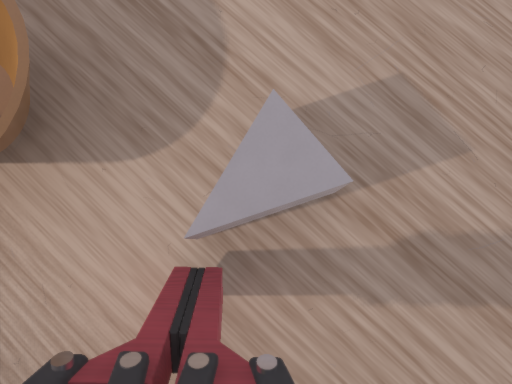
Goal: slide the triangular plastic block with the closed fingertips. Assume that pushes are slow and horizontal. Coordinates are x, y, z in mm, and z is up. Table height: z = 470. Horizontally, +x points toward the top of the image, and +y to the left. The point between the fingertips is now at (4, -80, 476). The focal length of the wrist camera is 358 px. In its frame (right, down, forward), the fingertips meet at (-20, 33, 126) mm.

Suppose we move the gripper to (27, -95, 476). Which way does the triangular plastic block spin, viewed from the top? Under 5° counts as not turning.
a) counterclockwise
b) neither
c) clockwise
c

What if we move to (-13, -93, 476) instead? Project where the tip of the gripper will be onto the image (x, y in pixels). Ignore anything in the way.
(235, 334)
